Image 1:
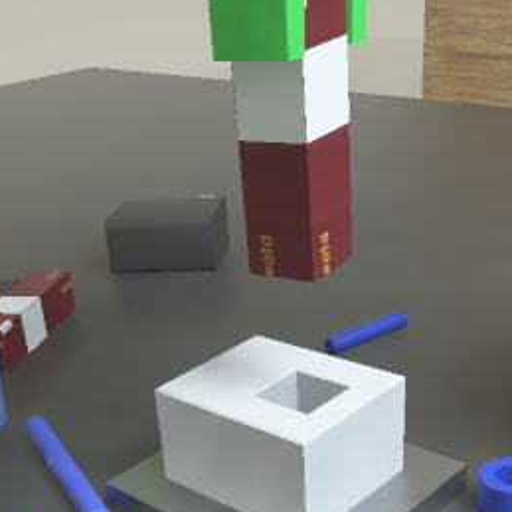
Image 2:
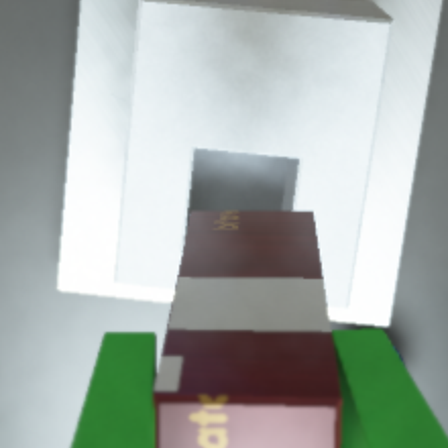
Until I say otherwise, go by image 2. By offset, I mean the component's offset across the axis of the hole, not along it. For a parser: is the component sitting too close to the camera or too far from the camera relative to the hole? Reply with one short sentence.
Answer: It is too far from the camera.
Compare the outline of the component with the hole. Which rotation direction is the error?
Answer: Counterclockwise
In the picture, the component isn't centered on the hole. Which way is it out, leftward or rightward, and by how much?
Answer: Rightward, 1 mm
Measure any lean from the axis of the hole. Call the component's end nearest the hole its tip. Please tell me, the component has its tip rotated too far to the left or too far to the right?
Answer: Too far to the right.
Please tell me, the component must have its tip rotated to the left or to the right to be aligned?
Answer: To the left.
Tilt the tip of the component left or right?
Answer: Left
